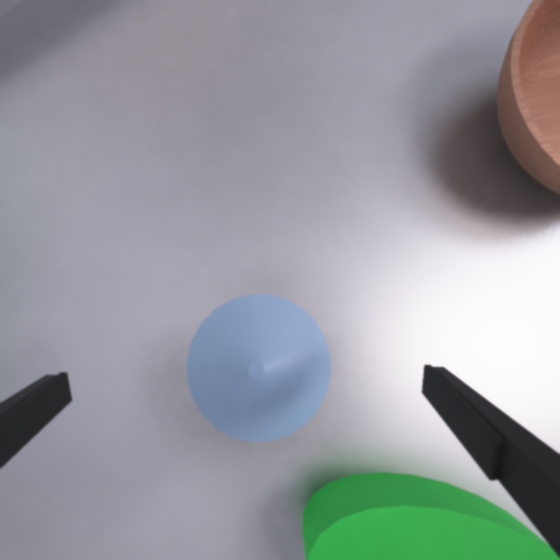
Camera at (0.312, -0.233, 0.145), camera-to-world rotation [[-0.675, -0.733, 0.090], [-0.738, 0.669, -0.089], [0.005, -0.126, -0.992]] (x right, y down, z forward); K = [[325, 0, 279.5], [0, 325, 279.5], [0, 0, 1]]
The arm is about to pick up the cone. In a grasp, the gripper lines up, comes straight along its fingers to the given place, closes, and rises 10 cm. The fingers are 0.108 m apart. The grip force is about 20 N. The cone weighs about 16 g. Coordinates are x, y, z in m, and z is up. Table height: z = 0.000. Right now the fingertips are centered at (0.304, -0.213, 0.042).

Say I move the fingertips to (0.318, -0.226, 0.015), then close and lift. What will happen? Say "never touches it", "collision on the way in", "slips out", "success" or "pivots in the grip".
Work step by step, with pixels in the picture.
Open fingertips: (117, 324) and (389, 318)
Their height above the table: 0.015 m
Way in: clear.
Between the pads: nothing. They close 0.004 m to the side of it.
Answer: never touches it
